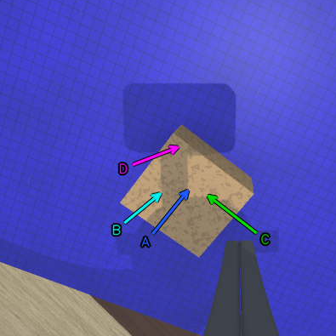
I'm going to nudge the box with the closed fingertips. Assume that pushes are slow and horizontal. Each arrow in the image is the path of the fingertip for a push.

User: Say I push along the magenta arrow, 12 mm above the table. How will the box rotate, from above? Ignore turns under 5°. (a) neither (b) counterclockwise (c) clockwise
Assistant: c
